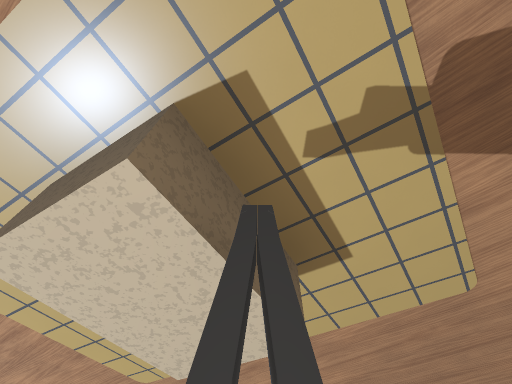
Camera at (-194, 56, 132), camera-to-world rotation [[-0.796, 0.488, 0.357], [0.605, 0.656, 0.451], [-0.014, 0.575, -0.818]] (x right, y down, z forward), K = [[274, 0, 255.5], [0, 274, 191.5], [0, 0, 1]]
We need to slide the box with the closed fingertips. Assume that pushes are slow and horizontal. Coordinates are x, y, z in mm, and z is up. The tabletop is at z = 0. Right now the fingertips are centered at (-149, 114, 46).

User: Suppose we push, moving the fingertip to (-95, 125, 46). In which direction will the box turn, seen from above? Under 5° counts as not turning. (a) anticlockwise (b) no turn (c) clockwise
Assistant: b

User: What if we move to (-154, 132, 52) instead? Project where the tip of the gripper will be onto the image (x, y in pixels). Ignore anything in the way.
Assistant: (292, 247)

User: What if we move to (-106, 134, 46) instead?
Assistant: (212, 281)

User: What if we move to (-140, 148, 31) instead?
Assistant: (281, 247)
